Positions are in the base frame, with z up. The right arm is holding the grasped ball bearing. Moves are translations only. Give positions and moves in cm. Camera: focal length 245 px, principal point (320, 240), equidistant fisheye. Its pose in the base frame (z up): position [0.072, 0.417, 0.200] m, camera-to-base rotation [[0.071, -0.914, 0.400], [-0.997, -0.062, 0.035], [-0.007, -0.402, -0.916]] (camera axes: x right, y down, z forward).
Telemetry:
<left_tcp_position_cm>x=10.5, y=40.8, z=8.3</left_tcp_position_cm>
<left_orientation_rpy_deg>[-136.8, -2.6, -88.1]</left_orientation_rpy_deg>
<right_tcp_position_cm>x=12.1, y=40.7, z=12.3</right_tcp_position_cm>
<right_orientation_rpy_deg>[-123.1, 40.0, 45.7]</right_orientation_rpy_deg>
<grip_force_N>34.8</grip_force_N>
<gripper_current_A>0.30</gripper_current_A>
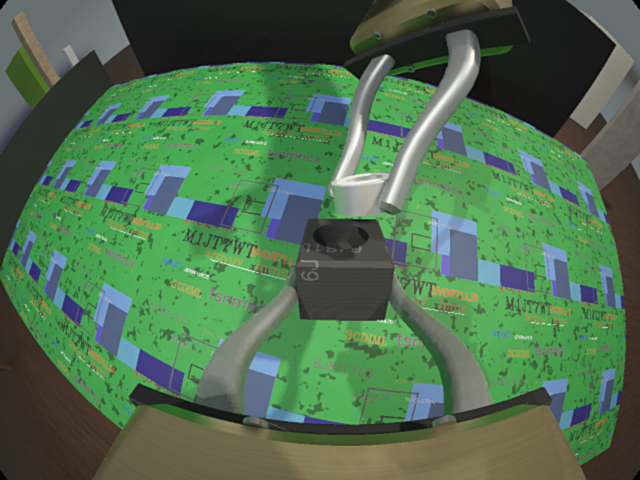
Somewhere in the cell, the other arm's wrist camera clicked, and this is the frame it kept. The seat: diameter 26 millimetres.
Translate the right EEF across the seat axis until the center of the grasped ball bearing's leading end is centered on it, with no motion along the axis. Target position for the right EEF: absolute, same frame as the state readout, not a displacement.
x=13.1, y=41.7, z=11.4
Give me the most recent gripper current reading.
0.30 A
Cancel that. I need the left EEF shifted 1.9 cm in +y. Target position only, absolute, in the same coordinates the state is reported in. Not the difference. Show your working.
Now at x=10.5, y=40.8, z=8.3
Move by x=0.0, y=1.9, z=0.0
x: 10.5 + 0.0 = 10.5
y: 40.8 + 1.9 = 42.7
z: 8.3 + 0.0 = 8.3
So: x=10.5, y=42.7, z=8.3
